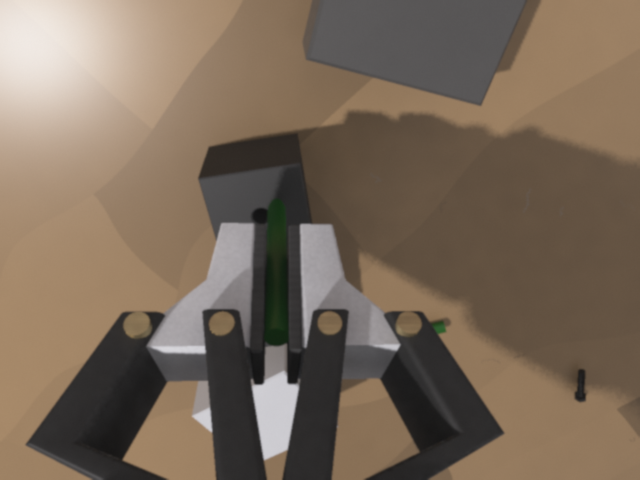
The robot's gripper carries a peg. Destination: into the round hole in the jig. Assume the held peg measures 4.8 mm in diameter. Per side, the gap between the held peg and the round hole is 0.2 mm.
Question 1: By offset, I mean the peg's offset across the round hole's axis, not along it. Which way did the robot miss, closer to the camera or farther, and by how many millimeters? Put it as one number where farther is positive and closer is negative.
-5 mm
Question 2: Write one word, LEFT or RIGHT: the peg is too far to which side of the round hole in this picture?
RIGHT
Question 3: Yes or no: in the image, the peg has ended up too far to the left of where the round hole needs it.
No
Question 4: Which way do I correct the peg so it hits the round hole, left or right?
left
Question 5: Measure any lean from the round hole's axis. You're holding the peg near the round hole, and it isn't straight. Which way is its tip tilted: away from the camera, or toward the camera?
toward
